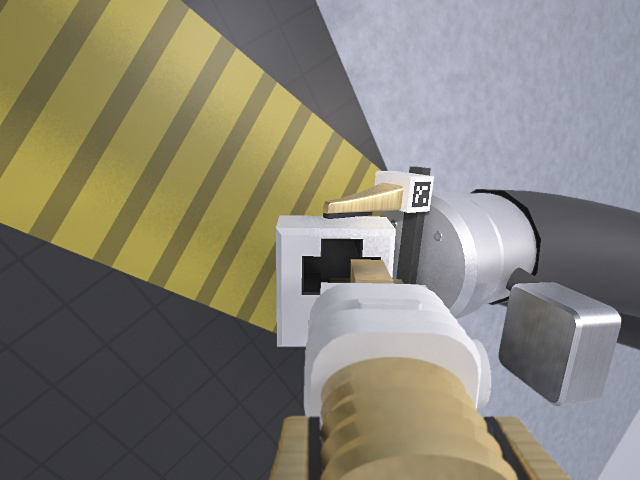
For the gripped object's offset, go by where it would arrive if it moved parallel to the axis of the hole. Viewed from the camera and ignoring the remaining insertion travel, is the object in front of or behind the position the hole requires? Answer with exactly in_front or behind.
behind

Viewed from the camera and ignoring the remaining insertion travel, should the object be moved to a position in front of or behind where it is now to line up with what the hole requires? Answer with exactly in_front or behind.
in_front

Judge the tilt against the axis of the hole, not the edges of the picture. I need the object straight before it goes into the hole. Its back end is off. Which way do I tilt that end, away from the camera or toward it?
Away from the camera.

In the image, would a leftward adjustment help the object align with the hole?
Yes

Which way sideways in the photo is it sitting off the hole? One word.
right

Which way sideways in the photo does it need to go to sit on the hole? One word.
left
